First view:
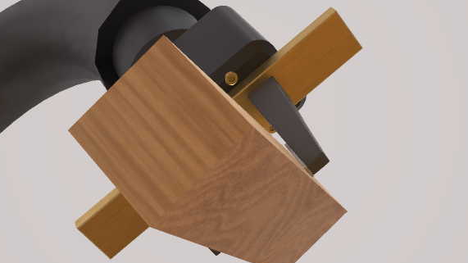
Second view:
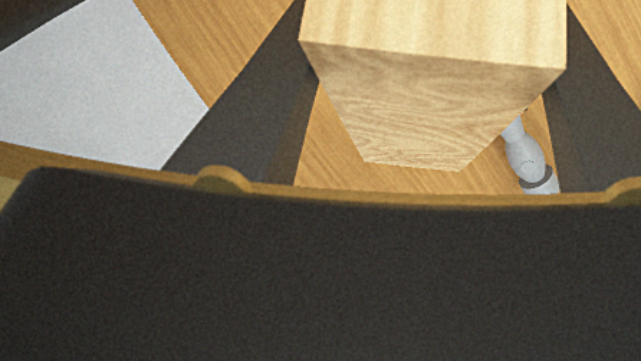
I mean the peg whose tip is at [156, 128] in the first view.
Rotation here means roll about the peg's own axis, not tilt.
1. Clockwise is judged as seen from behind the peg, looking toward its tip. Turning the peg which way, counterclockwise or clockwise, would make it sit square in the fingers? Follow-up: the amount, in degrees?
Counterclockwise, 4°
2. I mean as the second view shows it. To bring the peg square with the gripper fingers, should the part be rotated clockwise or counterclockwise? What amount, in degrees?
Counterclockwise, 4°
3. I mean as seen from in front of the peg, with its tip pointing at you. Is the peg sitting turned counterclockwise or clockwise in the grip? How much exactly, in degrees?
Counterclockwise, 4°
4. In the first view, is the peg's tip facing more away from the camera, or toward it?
Toward
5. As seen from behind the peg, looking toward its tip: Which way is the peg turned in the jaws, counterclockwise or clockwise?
Clockwise
